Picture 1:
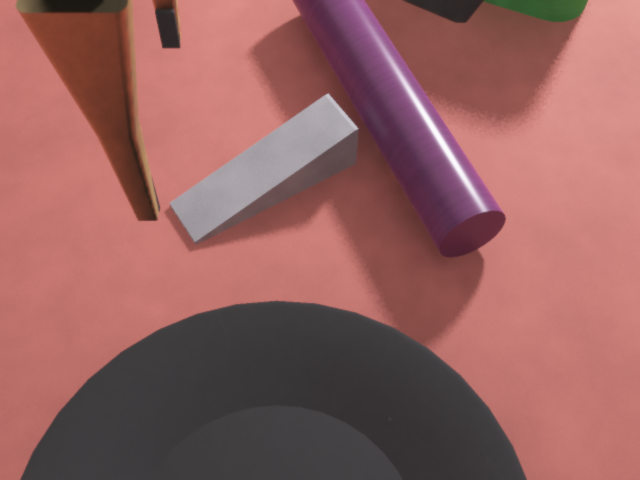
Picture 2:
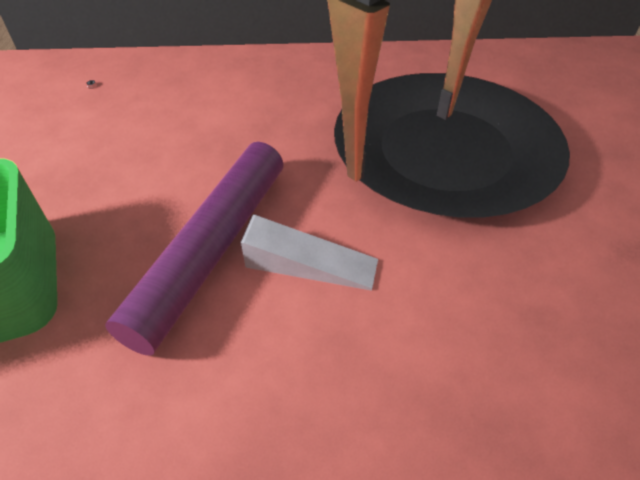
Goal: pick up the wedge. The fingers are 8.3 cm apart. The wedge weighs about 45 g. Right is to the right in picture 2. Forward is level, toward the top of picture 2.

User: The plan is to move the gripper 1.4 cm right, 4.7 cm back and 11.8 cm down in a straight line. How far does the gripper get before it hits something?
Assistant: About 11.9 cm
